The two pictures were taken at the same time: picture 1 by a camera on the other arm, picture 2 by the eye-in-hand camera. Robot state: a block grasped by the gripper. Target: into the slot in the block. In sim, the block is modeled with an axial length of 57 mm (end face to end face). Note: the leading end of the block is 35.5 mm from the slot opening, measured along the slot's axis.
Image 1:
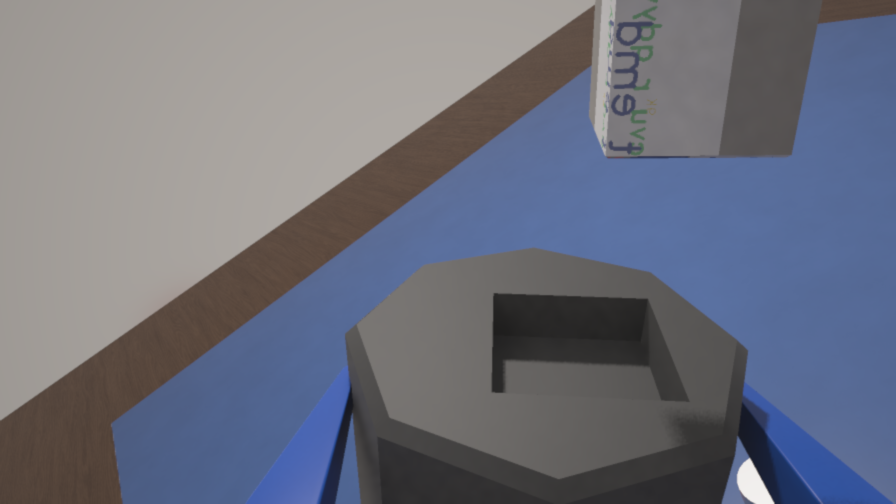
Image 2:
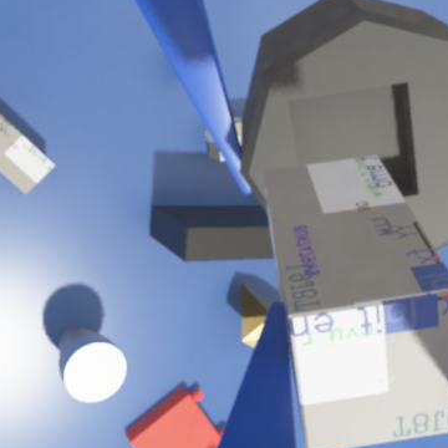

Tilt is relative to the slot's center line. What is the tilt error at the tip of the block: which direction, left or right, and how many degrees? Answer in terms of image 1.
Right, 2.7°
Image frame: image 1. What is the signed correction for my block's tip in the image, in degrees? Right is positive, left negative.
-2.7°
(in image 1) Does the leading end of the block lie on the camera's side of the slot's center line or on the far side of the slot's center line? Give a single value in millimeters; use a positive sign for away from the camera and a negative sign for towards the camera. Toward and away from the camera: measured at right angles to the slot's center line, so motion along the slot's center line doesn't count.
4
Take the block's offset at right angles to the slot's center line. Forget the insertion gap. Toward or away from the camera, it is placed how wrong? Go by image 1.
Too far away from the camera
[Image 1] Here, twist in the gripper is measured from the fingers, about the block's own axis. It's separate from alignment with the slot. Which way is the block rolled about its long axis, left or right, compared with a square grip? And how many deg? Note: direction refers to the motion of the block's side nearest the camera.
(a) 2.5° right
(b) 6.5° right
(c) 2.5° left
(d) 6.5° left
b
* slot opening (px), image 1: (578,340)
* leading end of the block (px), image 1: (676,136)
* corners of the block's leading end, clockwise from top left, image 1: (591,119), (733,117), (786,157), (608,158)
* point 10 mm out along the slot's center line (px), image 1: (584,289)
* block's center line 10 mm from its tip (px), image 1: (685,65)
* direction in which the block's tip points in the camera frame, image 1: [0.04, 0.91, 0.42]
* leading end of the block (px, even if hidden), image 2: (324,215)
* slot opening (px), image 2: (355,149)
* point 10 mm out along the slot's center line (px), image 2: (360,161)
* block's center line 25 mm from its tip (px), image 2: (344,270)
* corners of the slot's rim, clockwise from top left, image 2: (287,100), (407,82), (418,194), (304,212)
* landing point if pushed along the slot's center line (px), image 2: (311,162)
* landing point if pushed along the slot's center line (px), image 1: (642,337)
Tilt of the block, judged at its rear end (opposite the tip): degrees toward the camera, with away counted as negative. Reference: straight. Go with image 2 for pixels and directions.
-2.3°
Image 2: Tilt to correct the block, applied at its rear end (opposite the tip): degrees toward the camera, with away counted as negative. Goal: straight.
2.3°
